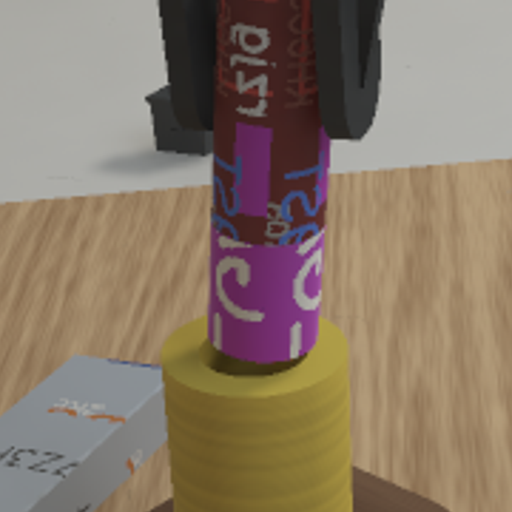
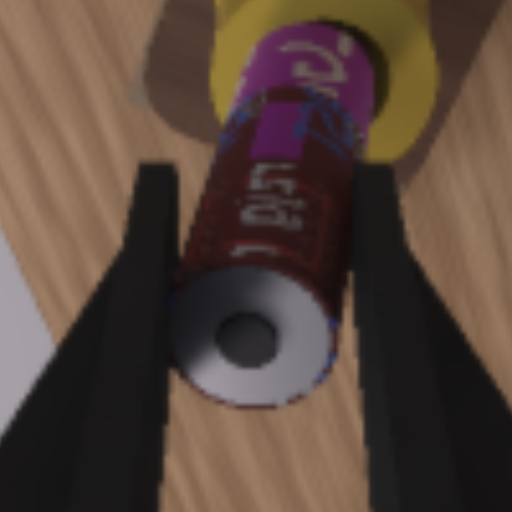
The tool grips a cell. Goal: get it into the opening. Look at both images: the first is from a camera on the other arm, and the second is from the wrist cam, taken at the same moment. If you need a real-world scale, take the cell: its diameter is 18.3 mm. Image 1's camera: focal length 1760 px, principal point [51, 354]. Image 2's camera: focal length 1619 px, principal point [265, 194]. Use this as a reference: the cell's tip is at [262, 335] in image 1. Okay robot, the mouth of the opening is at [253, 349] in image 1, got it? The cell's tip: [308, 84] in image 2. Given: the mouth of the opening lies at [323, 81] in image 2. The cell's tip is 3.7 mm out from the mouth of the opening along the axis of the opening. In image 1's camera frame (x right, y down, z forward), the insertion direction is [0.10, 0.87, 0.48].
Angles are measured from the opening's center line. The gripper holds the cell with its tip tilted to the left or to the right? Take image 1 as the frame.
The tip is tilted to the left.
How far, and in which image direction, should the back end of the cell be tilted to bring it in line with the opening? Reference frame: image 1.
5° to the left
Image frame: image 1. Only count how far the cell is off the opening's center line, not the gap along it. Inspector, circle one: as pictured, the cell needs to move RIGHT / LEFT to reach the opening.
Left
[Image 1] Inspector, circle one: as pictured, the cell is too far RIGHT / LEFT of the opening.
Right
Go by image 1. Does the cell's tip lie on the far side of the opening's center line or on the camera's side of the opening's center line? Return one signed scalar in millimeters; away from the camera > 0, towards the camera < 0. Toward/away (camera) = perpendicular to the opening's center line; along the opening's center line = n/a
-1.9
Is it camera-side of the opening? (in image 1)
Yes.
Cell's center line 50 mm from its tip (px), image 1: [276, 53]
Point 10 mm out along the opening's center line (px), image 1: [250, 297]
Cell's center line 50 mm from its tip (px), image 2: [265, 264]
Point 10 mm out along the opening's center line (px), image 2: [324, 111]
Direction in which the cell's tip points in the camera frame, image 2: [0.12, -0.45, 0.88]
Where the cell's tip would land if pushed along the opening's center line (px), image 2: [308, 74]
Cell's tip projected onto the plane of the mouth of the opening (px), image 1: [263, 354]
